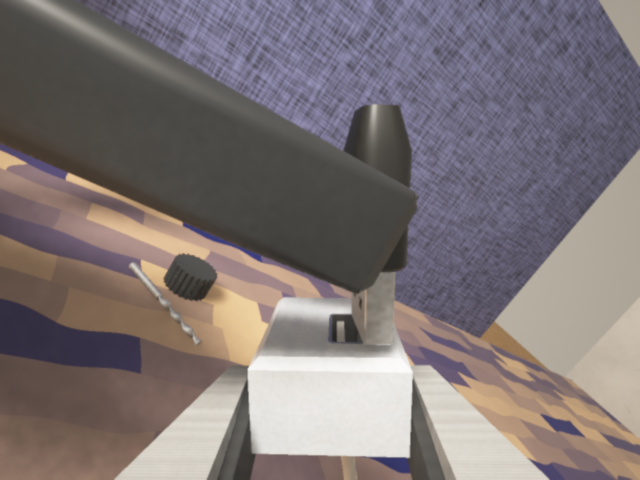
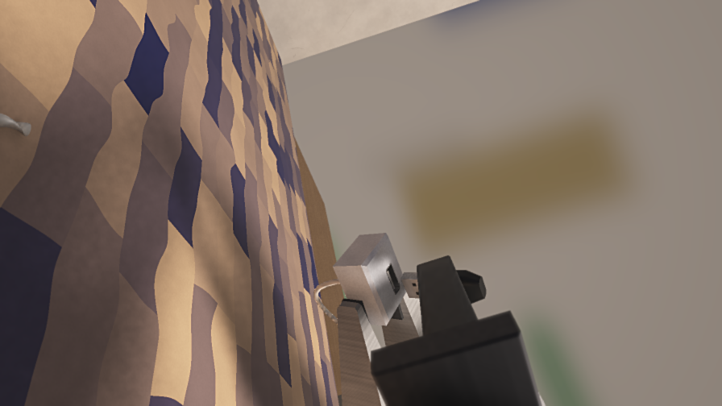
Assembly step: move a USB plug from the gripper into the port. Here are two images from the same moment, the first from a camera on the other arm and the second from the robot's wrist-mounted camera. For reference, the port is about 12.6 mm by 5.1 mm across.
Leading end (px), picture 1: [370, 328]
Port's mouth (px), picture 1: [345, 327]
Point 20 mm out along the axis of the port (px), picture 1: [346, 220]
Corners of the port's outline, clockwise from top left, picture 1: [332, 314], [357, 314], [361, 342], [331, 342]
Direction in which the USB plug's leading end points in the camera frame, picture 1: [0.01, 0.98, 0.22]
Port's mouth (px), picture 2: [393, 278]
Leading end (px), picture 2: [406, 285]
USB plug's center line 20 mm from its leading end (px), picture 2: [448, 286]
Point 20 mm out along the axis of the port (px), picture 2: [434, 278]
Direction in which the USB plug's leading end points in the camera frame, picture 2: [-0.84, 0.07, 0.54]
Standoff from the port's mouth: 2.6 mm
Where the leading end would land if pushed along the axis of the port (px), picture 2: [401, 285]
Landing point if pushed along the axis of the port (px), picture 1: [369, 342]

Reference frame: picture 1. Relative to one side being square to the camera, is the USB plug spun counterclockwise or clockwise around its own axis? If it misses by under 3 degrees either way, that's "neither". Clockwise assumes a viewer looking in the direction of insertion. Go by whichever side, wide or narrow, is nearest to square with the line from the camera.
Counterclockwise

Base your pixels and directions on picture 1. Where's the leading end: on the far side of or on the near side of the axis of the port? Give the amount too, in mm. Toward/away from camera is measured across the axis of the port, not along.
6.2 mm to the near side

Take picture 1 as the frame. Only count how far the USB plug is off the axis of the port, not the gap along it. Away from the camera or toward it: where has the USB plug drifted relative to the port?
Toward it

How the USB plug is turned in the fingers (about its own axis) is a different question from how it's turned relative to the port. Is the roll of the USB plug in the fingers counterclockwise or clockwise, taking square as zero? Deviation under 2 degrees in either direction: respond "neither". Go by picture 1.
Counterclockwise

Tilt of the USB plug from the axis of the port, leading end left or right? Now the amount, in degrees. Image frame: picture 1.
0.4 degrees left

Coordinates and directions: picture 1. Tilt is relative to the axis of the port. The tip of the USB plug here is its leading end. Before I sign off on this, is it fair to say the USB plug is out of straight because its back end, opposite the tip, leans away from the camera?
No

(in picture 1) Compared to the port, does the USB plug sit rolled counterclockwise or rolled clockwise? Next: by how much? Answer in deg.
7.4 degrees counterclockwise

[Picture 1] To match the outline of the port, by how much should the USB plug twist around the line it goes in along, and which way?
Clockwise, 7.4°.
